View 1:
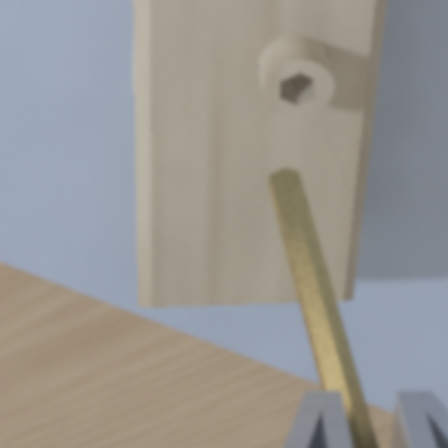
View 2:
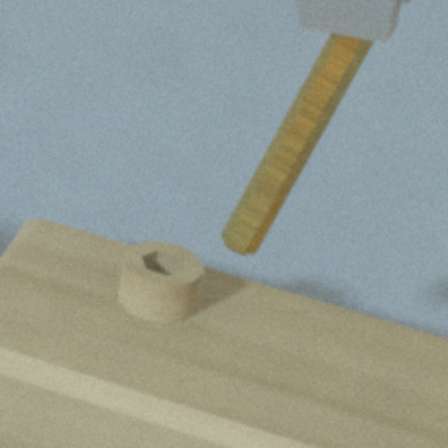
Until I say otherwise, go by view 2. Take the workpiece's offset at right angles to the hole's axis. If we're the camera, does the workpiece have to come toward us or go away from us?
away from us
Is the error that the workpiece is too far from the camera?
No
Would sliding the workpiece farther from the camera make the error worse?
No
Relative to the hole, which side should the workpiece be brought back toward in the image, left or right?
Left
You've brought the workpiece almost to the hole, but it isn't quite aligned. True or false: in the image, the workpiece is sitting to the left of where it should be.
False
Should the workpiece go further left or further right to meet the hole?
left
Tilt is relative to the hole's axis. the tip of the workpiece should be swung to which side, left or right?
right
